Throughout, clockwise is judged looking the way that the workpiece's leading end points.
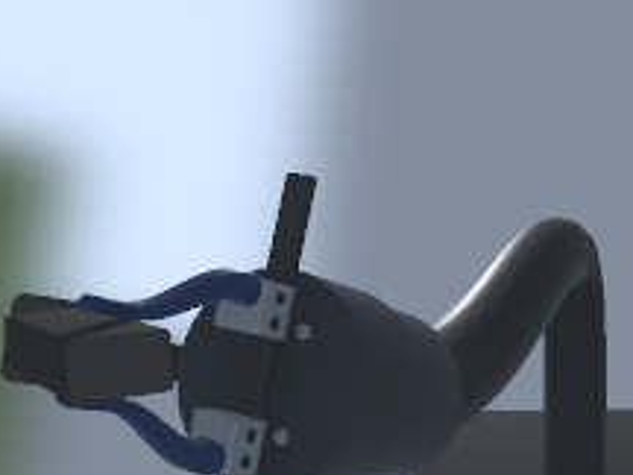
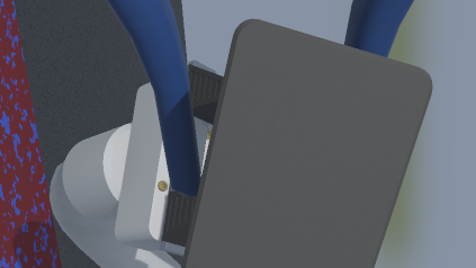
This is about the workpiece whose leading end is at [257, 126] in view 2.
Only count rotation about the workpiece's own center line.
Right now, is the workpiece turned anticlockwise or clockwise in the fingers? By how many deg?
18 degrees clockwise

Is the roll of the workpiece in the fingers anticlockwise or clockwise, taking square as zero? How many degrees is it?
18 degrees clockwise
